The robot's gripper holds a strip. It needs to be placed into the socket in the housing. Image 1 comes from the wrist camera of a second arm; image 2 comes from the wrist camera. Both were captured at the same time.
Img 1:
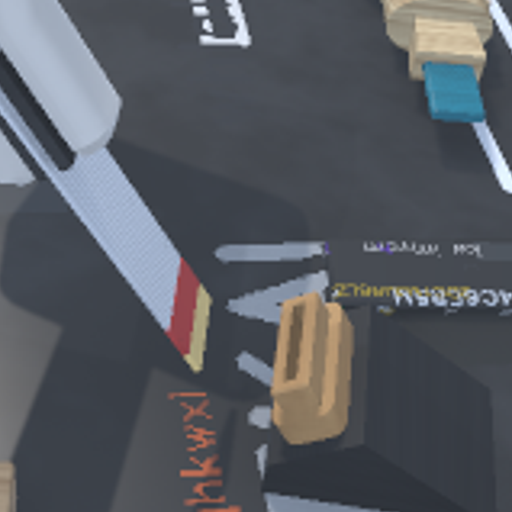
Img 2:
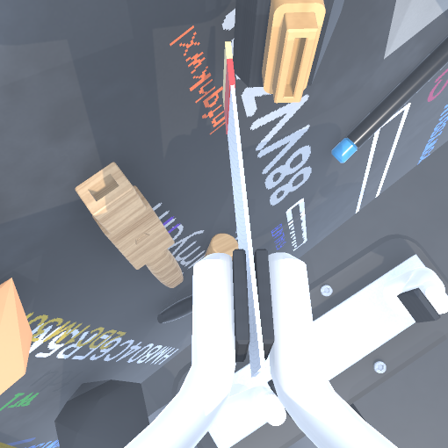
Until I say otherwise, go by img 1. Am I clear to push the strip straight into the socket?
Not yet. Swing the strip's back end 4° further from the camera, pivoting on its tip. Shift the strip 0.011 m to the right and 0.010 m nearer to the camera. Then slide it straight in.
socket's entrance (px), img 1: [294, 340]
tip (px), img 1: [203, 334]
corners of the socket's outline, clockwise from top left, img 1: [292, 305], [304, 301], [296, 377], [283, 380]
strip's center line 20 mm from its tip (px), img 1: [140, 248]
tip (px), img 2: [226, 70]
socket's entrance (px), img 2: [294, 70]
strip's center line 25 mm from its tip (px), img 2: [237, 180]
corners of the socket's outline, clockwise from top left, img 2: [295, 39], [306, 38], [293, 97], [284, 97]
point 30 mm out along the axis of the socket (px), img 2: [313, 192]
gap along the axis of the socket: 0.003 m
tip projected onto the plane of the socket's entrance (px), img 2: [225, 59]
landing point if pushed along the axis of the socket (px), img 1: [212, 347]
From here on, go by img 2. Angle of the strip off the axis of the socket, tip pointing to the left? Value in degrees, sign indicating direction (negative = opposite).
1
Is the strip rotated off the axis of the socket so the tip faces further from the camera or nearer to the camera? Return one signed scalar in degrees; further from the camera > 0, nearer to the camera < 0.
-4
